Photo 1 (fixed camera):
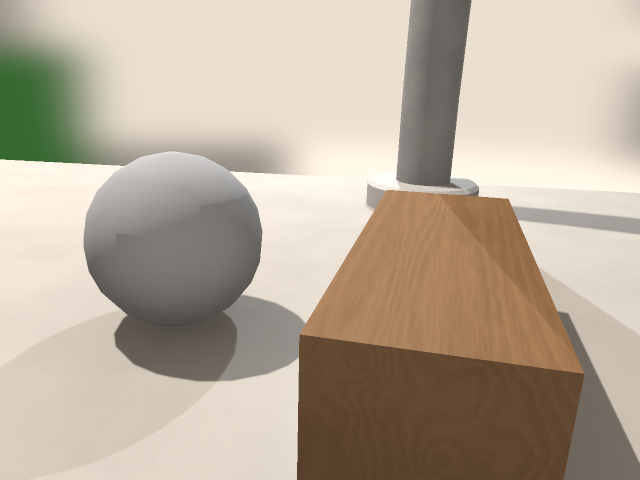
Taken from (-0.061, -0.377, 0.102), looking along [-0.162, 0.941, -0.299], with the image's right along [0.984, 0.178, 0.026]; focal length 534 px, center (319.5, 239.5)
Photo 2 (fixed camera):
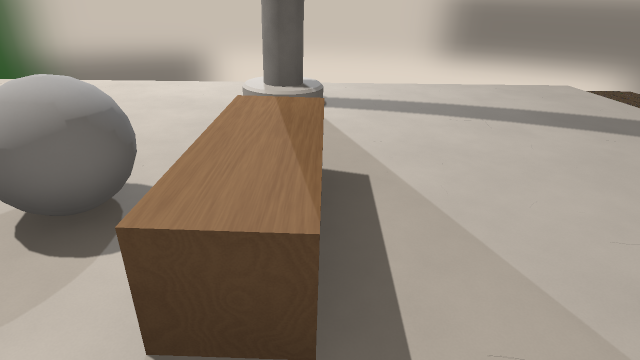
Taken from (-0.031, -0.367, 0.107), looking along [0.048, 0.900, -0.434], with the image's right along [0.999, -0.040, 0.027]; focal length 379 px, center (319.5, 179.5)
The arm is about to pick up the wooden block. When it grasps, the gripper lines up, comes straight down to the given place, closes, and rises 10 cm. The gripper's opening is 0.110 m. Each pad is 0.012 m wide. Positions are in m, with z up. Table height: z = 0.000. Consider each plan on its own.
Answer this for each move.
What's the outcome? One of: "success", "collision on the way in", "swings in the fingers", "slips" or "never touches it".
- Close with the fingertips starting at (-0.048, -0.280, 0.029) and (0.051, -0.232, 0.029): collision on the way in
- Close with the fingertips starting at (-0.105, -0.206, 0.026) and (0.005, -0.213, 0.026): success
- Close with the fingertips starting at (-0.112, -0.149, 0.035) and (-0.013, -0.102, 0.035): slips
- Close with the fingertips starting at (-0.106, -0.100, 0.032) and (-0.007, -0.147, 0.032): slips
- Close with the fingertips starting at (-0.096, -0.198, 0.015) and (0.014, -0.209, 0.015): success
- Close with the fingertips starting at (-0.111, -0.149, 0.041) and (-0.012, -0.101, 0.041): slips
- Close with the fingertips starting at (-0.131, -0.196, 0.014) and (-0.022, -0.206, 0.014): collision on the way in
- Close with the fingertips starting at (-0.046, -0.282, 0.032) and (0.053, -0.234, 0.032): collision on the way in
